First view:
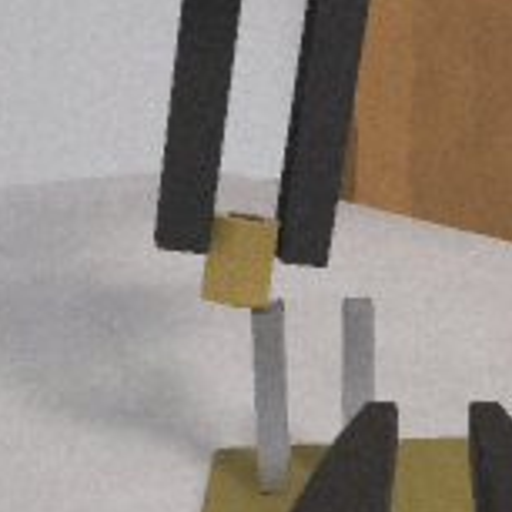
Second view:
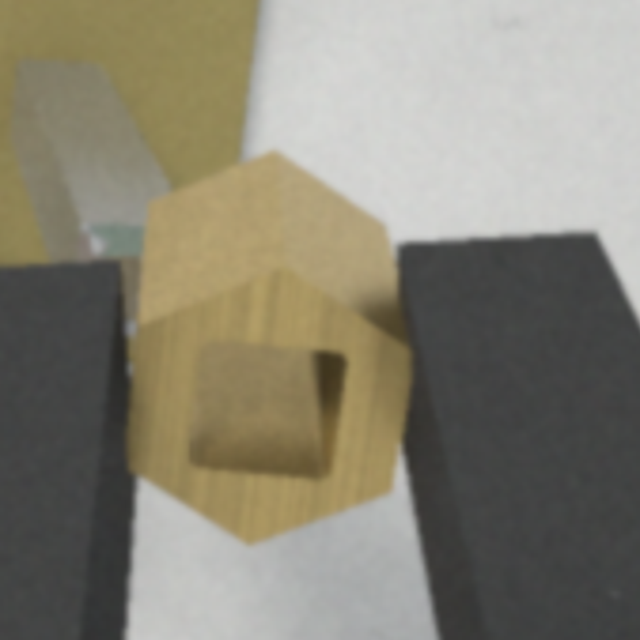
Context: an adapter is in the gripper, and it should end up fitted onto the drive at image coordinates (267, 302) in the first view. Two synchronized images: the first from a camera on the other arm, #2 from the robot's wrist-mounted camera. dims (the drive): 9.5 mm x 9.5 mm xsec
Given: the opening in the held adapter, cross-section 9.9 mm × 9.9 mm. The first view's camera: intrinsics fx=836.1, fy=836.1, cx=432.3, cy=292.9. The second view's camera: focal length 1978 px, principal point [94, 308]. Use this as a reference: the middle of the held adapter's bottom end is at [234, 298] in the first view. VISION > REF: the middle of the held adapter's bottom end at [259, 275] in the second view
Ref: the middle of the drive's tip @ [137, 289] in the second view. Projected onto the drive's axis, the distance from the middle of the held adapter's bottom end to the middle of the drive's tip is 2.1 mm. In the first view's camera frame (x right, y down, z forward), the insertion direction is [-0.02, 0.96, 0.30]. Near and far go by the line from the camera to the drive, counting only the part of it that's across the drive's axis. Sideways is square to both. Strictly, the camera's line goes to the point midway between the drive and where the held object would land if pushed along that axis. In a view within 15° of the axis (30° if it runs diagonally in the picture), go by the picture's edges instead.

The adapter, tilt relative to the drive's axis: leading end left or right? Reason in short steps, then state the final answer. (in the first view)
Leading end at [234, 298]
20 mm back along its center line: [244, 231]
If it were straight, that would be at [231, 231]
The difference has a component of 12.6 px right
At about 3.61 px/mm, that's 12.6 / 3.61 = 3.5 mm
Its back end leans asin(3.5 / 20) = 10° that way, so its leading end points left
Answer: left
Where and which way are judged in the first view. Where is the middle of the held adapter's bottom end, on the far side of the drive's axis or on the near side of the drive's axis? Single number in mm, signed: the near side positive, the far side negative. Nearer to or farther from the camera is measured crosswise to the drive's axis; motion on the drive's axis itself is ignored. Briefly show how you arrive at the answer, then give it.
The first view: leading end at [234, 298], drive at [267, 302]
The second view: leading end at [259, 275], drive at [137, 289]
Let g be the gap along the axis, d the offset away from the first view's camera, and s the offset to the right in the first view
s ≈ -9.4 mm
In the first view it looks 1.4 mm out along the axis: 0.95 g + 0.3 d + 0.01 s = 1.4
In the second view it looks 2.8 mm out along the axis: 0.36 g + 0.85 d - 0.37 s = 2.8
Solving: g = 2.1 mm, d = -1.7 mm
Answer: 1.7
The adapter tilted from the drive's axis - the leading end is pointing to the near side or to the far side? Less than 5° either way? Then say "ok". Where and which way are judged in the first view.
ok
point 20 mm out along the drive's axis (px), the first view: [265, 235]
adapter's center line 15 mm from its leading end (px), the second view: [263, 355]
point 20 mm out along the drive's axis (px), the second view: [177, 383]
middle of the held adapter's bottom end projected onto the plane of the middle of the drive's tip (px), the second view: [253, 266]
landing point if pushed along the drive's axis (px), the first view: [235, 305]
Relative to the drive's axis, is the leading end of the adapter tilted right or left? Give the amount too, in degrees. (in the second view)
11° right
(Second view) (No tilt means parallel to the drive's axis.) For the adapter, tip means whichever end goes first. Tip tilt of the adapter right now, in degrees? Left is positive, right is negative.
-11°
